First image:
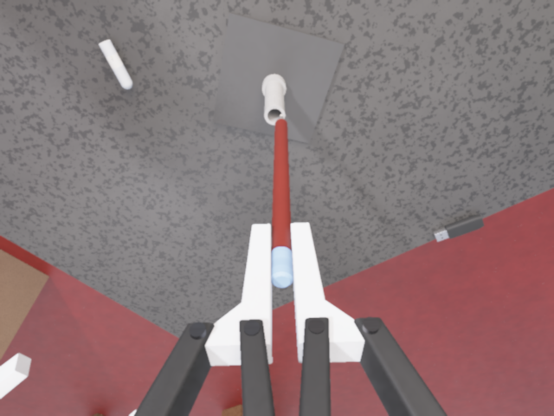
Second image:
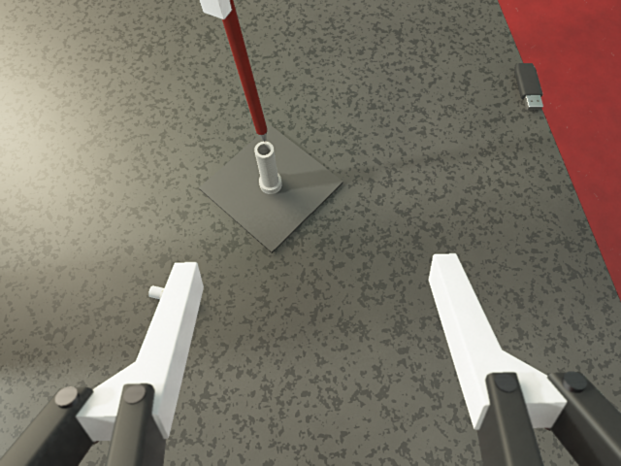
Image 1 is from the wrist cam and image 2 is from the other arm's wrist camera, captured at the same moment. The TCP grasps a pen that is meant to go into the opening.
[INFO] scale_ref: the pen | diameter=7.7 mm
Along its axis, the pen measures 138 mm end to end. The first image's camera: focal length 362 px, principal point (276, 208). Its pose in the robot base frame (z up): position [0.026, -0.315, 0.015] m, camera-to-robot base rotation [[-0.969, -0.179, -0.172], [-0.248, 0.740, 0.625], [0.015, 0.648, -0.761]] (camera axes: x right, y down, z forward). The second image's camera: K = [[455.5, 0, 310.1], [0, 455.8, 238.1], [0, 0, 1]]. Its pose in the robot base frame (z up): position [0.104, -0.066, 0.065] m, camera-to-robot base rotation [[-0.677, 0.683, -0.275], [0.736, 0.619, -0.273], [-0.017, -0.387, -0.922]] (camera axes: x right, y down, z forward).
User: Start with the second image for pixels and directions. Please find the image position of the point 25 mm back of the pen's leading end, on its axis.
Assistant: (259, 120)
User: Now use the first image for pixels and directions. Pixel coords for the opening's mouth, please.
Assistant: (274, 115)
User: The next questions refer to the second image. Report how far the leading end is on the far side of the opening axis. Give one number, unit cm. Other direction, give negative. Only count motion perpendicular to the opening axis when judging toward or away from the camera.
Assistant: 0.38
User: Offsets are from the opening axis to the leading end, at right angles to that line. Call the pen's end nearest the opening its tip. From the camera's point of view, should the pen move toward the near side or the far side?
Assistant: Toward the near side.
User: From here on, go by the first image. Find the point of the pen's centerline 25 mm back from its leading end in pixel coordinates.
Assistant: (281, 132)
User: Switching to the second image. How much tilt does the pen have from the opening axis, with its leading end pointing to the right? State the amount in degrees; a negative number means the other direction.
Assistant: 3
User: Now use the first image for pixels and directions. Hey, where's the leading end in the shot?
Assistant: (281, 114)
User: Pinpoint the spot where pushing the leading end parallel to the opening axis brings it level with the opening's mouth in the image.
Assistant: (281, 114)
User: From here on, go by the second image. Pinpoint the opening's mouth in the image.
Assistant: (264, 149)
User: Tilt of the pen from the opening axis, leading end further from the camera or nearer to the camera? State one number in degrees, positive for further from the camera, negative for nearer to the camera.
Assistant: -1
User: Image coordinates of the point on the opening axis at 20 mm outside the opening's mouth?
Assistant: (260, 131)
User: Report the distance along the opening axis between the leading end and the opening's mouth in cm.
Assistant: 0.11 cm
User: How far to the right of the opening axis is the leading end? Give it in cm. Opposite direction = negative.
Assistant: 0.17
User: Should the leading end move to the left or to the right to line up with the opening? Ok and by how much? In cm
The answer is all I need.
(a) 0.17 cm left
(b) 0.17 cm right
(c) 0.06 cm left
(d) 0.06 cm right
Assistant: a
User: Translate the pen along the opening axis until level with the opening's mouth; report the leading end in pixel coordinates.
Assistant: (265, 144)
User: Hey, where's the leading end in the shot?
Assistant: (265, 143)
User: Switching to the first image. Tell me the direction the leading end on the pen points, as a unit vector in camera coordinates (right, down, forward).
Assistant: [0.01, -0.61, 0.80]
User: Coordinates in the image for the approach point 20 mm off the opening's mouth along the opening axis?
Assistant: (275, 130)
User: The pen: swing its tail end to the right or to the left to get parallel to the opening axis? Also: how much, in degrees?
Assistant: 1° right
